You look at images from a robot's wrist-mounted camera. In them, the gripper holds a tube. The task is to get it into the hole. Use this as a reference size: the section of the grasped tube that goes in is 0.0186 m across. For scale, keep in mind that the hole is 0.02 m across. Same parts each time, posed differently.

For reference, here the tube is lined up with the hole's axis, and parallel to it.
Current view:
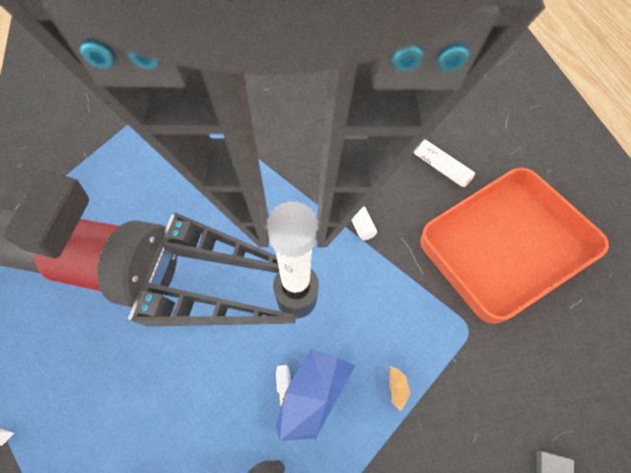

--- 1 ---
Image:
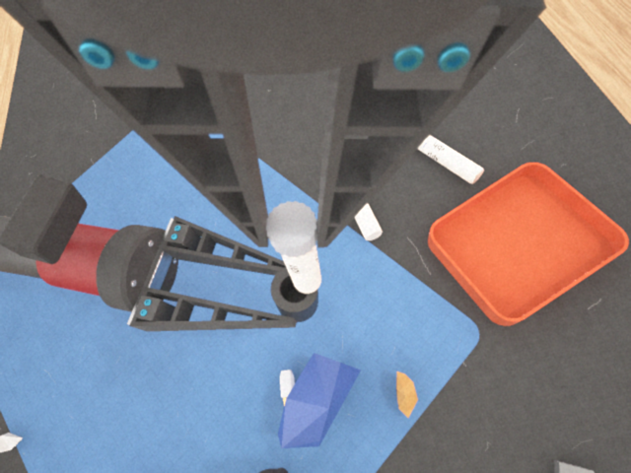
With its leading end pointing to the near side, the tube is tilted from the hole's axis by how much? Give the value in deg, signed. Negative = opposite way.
1
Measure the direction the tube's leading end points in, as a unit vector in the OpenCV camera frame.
[0.08, 0.41, 0.91]

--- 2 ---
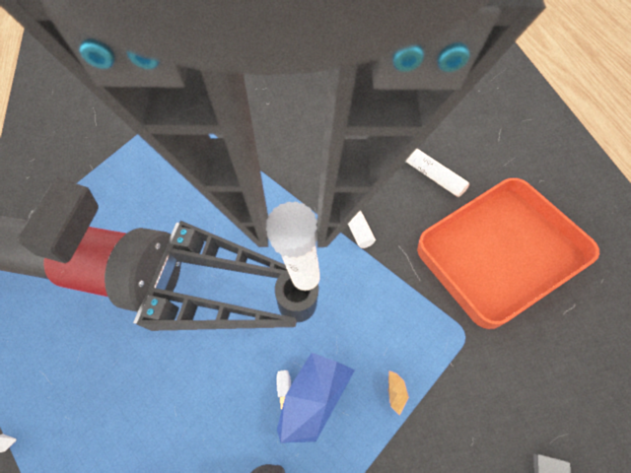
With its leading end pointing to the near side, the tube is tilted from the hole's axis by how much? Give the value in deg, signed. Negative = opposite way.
-3
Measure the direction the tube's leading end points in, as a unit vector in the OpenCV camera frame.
[0.07, 0.38, 0.92]

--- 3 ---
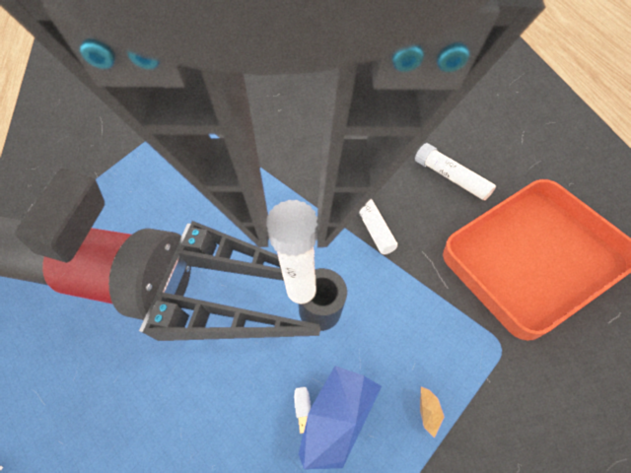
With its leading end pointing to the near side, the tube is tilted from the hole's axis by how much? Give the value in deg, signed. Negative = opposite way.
0
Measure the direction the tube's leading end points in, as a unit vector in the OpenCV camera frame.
[0.03, 0.49, 0.87]

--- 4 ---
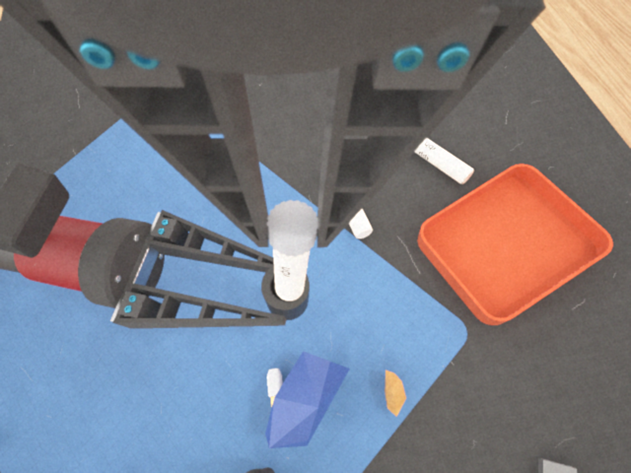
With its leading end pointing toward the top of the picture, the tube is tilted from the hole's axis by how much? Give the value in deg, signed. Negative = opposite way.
-5
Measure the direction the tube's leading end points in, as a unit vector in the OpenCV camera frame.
[-0.06, 0.47, 0.88]

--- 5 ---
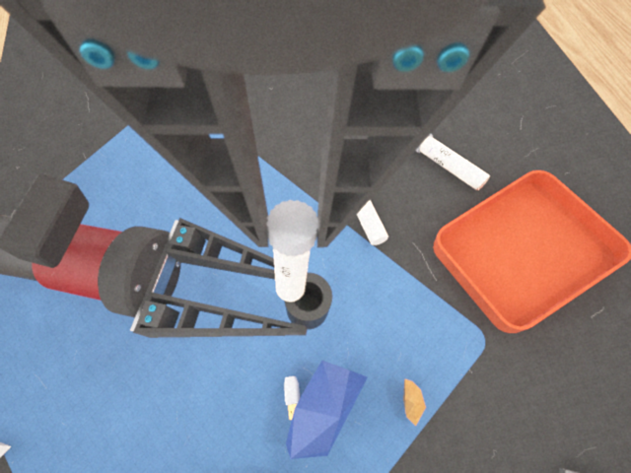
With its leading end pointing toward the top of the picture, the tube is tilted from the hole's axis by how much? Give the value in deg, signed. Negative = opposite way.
-5
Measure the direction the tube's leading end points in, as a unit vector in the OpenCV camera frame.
[-0.05, 0.48, 0.88]

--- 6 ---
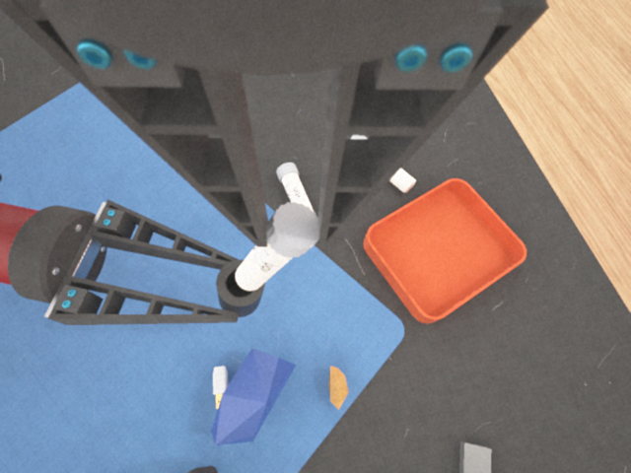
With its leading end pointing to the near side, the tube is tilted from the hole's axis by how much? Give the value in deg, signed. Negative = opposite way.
1
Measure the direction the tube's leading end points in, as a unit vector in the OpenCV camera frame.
[-0.38, 0.37, 0.85]
